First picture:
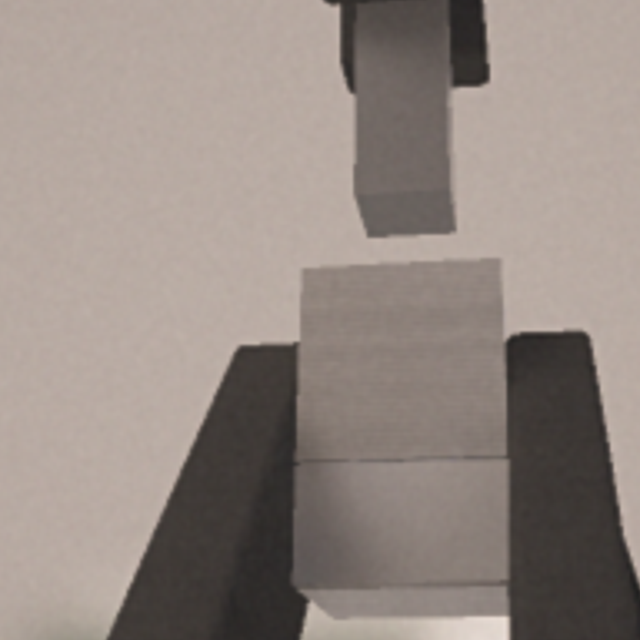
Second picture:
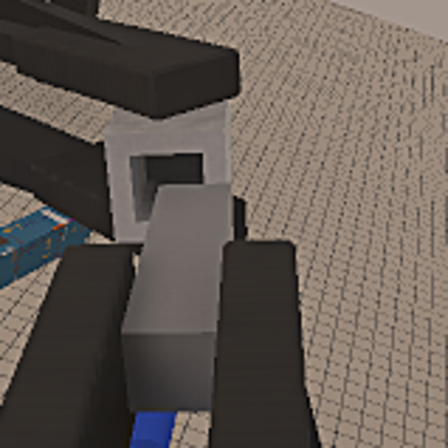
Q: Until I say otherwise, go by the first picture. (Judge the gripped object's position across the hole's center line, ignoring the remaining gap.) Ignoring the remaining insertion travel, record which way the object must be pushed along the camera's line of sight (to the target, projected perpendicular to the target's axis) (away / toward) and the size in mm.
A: Toward, 4.3 mm
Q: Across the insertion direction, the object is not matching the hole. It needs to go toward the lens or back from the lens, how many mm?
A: Toward the lens, 4.3 mm.
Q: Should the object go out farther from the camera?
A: No
